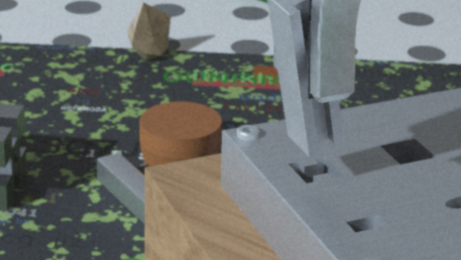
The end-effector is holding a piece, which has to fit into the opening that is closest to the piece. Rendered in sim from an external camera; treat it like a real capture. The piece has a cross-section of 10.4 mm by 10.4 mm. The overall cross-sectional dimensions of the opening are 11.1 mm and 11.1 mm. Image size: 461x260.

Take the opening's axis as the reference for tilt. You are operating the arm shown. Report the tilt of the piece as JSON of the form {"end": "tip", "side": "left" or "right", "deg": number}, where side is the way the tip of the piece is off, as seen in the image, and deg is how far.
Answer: {"end": "tip", "side": "right", "deg": 8}
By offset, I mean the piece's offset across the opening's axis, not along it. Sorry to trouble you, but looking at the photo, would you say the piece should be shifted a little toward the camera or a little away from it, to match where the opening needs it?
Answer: away
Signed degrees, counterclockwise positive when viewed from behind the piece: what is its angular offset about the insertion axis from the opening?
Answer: +6
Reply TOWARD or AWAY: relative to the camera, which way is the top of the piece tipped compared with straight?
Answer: TOWARD
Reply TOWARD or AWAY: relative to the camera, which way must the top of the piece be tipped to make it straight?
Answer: AWAY
